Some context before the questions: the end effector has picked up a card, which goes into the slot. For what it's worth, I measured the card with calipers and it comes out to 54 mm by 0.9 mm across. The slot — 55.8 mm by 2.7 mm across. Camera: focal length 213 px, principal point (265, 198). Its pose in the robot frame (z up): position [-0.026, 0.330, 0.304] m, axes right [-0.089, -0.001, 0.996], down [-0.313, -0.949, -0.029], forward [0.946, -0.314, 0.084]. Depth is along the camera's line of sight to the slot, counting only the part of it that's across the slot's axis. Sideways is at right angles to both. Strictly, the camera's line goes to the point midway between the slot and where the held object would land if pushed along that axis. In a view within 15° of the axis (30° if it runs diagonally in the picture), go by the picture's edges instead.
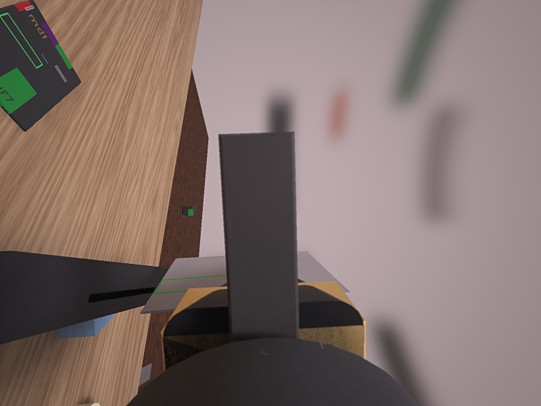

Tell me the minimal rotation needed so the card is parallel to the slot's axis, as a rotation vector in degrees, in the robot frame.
[-3, -4, 0]
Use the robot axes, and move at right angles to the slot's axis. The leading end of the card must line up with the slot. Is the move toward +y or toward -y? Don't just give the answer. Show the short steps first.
Move toward the bottom of the picture ≈ 5.4 mm, along [-0.63, -0.78, 0.00]
Move further from the camera ≈ -0.1 mm, along [0.78, -0.63, 0.00]
y: 5.4 × -0.78 + -0.1 × -0.63 = -4.1 mm
=> -y
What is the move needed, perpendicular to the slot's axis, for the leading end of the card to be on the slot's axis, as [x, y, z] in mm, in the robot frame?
[-3.5, -4.2, 0.0]
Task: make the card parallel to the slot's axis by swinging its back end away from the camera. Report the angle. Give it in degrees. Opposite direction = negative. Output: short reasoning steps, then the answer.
If it were straight, the card would be seen about 69° from end-on
It's seen about 75° from end-on
Its back end leans 75 - 69 = 6° further from the camera, so its tip points nearer to the camera
=> -6
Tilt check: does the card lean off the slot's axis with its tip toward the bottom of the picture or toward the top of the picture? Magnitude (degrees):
Down, 1°
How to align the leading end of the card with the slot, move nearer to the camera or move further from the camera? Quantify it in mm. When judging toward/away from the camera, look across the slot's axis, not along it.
Nearer, 0.1 mm
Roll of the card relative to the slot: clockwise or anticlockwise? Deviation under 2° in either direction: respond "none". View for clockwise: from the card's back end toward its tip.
Anticlockwise
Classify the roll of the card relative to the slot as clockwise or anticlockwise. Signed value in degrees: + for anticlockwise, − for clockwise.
+26
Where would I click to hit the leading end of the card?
(162, 279)
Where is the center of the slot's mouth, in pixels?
(130, 293)
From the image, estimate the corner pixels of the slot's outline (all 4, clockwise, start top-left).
(90, 294), (155, 287), (154, 292), (88, 302)
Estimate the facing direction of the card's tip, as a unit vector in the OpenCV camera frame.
[-0.99, 0.01, -0.17]
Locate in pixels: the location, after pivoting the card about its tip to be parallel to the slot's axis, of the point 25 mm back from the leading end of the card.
(213, 276)
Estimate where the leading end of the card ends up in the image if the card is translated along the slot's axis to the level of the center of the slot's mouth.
(132, 281)
